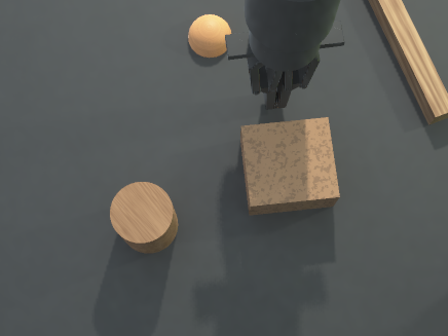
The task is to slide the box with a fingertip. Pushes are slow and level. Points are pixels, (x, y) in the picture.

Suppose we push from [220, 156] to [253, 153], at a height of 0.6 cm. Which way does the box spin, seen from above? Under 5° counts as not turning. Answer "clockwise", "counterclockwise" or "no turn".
clockwise
